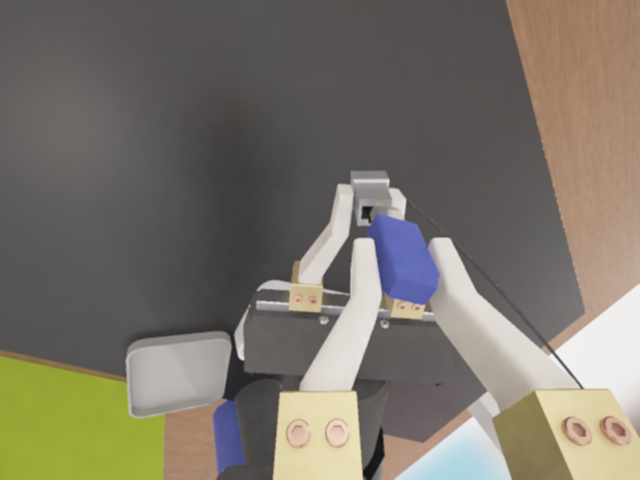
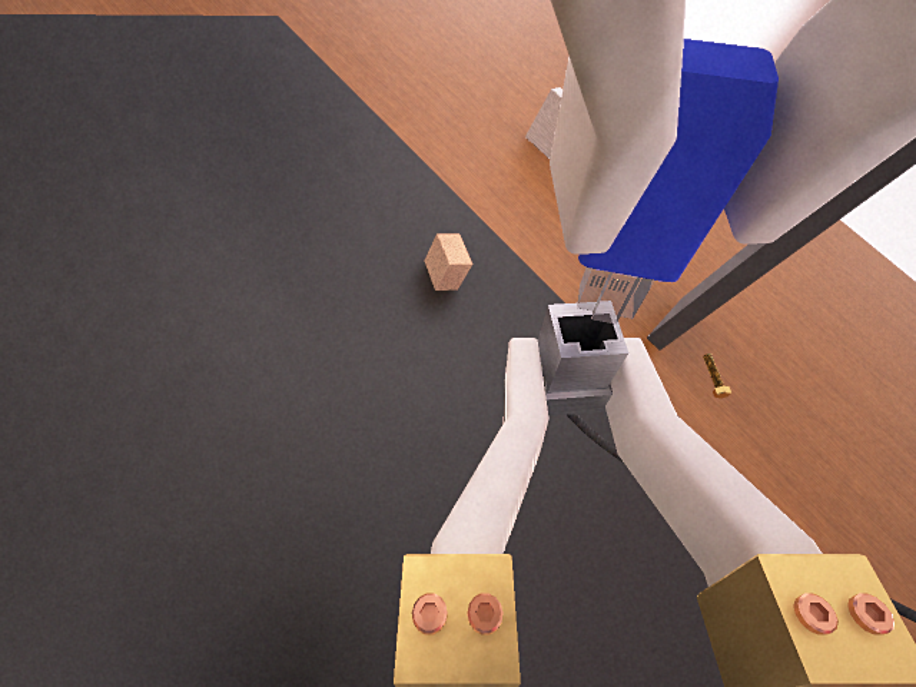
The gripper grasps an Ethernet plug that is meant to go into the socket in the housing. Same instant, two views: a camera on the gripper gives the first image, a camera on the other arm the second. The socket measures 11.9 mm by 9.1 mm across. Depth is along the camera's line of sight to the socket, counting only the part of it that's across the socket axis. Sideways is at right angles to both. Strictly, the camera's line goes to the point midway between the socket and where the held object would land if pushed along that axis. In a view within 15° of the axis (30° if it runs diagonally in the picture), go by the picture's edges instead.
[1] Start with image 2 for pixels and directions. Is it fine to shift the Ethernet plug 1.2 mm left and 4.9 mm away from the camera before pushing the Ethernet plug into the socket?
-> Not yet. That move goes the wrong way. Roll the Ethernet plug 18.6 degrees counterclockwise, as seen from its rear end. Move the Ethernet plug 1.2 mm left and 4.9 mm towards the camera. Then slide it straight in.
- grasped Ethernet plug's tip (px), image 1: (385,211)
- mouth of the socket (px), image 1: (374,212)
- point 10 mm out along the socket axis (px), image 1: (377,224)
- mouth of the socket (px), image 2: (587,328)
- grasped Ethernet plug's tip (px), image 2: (605,302)
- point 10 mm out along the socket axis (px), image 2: (599,300)
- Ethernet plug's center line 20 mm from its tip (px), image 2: (637,233)
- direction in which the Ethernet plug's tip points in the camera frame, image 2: [-0.02, 0.54, 0.84]
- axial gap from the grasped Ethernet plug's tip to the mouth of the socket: 4.5 mm
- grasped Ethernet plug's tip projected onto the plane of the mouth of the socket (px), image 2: (599,314)
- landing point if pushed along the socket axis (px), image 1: (383,206)
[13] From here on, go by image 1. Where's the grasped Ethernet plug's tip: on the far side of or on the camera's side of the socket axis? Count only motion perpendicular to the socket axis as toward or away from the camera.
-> camera's side
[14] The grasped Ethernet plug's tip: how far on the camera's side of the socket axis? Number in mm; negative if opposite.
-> +2.0
